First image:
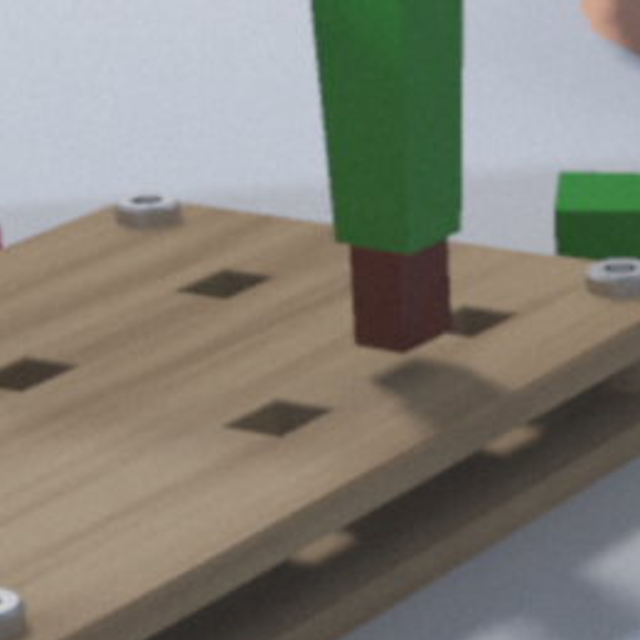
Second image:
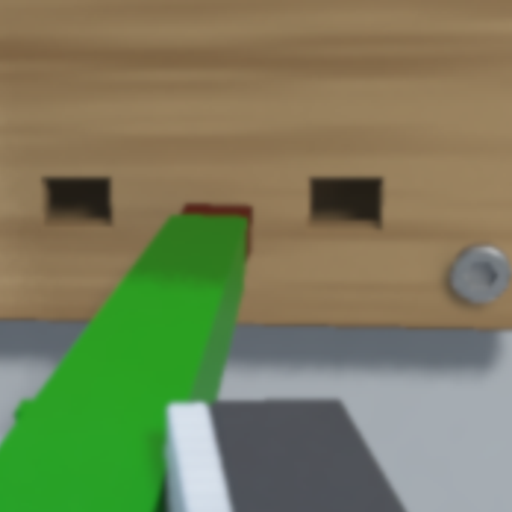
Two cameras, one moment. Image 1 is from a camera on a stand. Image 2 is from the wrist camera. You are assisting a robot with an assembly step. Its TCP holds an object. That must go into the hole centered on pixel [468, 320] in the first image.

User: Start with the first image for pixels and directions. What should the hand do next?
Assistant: Move the object 4 mm to the right and 10 mm away from the viewer. Then push it straight in.
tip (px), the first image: (403,339)
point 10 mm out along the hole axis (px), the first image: (462,181)
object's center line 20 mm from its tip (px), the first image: (389,45)
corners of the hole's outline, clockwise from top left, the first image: (418,328), (464,305), (517,313), (471,337)
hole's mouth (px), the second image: (344,204)
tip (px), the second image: (219,225)
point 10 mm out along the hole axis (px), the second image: (335,238)
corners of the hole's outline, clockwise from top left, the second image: (308,178), (381,179), (380,229), (307,228)
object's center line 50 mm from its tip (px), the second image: (116,454)
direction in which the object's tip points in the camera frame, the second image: [0.24, -0.44, 0.87]
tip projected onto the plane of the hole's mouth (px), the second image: (221,219)
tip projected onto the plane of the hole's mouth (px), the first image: (404,365)
